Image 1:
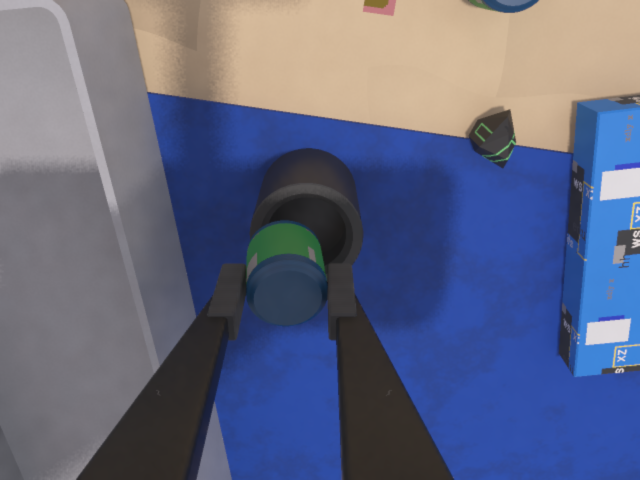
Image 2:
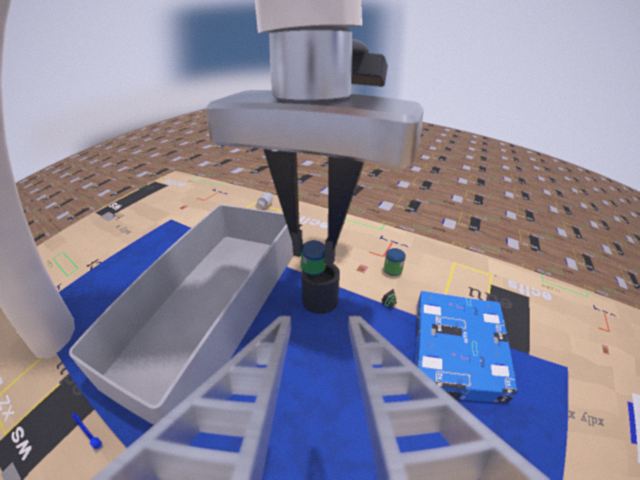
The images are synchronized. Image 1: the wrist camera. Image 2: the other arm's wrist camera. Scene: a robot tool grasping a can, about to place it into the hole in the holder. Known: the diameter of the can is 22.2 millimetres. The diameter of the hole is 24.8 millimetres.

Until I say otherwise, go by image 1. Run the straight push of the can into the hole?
No. Tilt the can's back end 6° to the left and 5° nearer to the camera, pivoting on its leading end. Move the can 6.6 mm to the right and 2.9 mm nearer to the camera. Then guide it straight in.
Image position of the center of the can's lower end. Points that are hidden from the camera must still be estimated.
x=283, y=249
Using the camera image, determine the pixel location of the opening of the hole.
x=306, y=237
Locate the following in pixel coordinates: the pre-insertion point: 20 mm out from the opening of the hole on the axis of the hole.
x=304, y=267
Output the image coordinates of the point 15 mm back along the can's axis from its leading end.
x=286, y=277
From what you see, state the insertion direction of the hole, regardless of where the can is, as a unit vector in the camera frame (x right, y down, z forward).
[0.00, -0.43, 0.90]
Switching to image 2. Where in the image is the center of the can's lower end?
x=312, y=267
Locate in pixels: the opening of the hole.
x=320, y=271
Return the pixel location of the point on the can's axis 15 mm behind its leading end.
x=313, y=255
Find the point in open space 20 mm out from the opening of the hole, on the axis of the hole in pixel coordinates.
x=321, y=253
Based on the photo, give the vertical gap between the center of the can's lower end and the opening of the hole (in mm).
3.9
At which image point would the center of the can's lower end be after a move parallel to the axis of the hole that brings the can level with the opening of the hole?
x=312, y=271
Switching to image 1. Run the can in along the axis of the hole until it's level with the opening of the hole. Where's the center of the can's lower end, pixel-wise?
x=284, y=243
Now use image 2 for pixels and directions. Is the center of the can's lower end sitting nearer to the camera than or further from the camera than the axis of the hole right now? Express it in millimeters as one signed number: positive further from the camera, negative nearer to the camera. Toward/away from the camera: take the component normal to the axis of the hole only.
0.5
